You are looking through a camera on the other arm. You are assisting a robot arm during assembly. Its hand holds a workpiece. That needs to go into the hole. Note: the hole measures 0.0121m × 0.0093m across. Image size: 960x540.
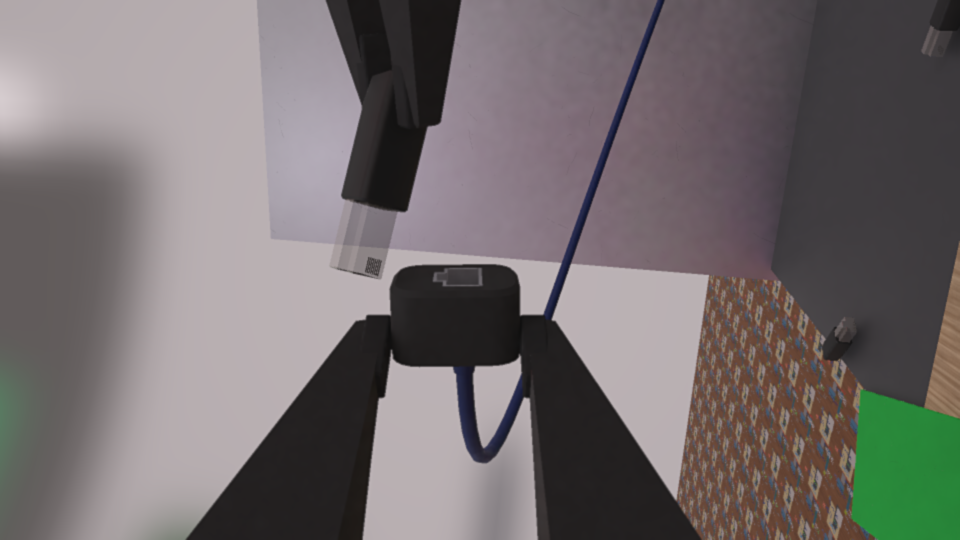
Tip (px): (356, 273)
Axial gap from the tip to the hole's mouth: 1.9 mm
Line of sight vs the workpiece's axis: 88°
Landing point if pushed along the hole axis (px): (357, 281)
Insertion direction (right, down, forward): [0.01, 0.96, 0.28]
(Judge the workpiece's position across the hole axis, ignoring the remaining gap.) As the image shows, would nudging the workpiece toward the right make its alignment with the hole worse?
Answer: No
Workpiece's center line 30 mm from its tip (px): (389, 137)
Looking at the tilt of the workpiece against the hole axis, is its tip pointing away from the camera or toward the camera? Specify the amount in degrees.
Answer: Toward, 15°
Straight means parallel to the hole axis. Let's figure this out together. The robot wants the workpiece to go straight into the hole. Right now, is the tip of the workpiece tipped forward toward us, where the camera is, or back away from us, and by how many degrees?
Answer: Forward toward us, 15 degrees.
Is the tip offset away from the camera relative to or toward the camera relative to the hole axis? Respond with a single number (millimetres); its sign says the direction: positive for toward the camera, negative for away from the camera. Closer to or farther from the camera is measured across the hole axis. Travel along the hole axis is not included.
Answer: 0.6
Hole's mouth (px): (462, 276)
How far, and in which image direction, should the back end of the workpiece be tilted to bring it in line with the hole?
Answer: 16° to the left
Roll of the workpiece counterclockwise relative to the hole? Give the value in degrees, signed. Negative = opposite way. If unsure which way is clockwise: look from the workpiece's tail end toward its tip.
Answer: 29
